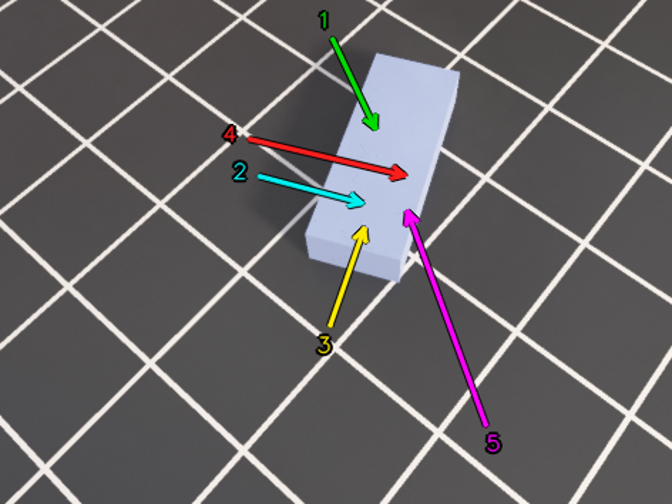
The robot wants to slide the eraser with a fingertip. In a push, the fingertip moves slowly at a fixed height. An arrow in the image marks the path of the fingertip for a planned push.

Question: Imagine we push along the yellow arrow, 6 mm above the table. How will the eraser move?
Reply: It slides along with almost no turn.
